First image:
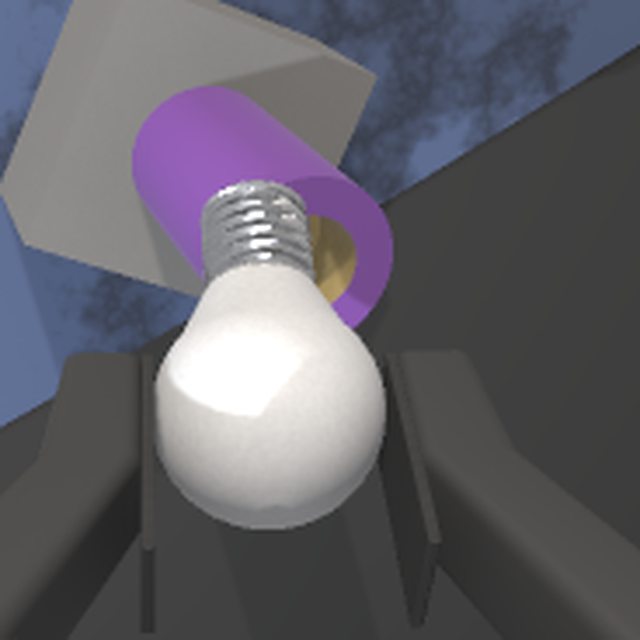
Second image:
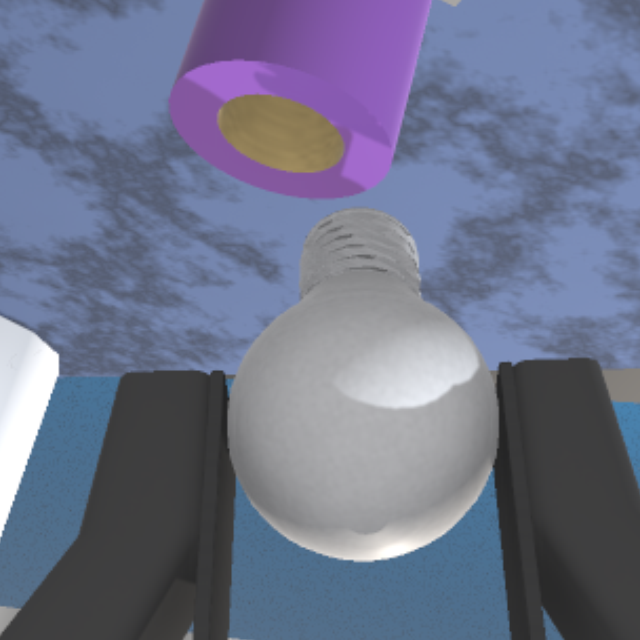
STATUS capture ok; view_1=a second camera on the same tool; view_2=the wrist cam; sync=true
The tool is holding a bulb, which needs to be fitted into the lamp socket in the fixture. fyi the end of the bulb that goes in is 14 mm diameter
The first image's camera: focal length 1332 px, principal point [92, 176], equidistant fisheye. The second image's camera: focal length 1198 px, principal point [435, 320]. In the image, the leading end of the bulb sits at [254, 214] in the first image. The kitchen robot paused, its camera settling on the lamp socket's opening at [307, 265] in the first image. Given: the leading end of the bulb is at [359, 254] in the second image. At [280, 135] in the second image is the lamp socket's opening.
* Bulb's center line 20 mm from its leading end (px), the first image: [263, 340]
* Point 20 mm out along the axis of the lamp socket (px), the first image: [363, 323]
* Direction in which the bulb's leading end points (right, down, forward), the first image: [0.02, -0.73, 0.69]
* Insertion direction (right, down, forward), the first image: [-0.21, -0.31, 0.93]
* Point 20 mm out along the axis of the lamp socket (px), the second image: [234, 288]
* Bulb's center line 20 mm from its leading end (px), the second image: [362, 358]
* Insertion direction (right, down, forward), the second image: [0.19, -0.88, 0.44]
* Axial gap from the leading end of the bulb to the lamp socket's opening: 7 mm
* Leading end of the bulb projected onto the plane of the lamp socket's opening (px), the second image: [372, 203]
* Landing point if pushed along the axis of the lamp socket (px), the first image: [236, 196]
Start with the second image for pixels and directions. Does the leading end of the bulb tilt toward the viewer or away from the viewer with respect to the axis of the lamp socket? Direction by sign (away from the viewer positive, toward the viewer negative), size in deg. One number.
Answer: 30.3
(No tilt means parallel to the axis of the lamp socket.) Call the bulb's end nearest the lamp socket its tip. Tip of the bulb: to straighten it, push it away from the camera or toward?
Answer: Toward
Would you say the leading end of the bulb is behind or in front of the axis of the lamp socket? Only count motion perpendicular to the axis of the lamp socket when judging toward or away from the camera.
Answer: Behind
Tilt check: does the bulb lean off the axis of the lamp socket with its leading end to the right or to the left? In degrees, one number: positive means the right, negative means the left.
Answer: -7.1
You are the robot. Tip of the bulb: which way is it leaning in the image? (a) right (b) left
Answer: b
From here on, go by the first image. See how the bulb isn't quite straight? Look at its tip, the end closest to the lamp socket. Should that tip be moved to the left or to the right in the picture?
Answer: Left
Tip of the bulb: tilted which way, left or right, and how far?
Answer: 11.8° to the right
